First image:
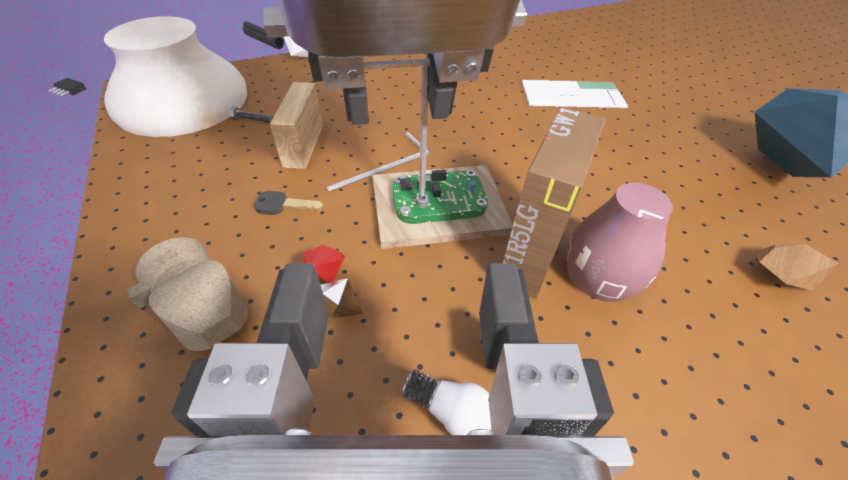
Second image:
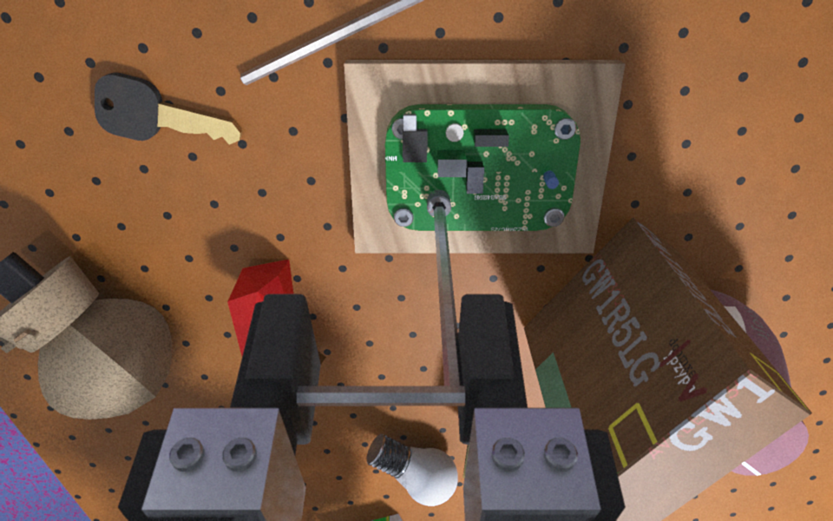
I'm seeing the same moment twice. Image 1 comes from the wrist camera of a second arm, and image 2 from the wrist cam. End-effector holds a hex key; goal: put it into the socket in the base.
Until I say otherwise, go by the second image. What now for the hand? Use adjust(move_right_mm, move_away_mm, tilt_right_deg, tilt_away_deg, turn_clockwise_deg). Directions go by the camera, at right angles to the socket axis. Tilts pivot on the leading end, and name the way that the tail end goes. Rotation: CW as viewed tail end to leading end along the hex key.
adjust(0.0, 0.0, 0, 0, 0)
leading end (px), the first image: [422, 194]
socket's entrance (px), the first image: [422, 197]
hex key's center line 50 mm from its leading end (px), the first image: [423, 123]
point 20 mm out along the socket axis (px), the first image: [422, 172]
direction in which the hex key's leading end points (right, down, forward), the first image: [-0.02, 0.67, 0.75]
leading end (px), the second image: [439, 211]
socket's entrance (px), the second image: [439, 207]
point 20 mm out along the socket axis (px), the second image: [441, 236]
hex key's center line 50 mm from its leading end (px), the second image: [446, 299]
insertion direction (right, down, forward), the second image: [0.00, -0.49, 0.87]
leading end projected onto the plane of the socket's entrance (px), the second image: [439, 207]
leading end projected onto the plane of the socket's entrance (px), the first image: [422, 197]

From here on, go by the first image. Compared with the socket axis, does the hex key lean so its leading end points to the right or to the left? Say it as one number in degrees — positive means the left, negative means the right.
0
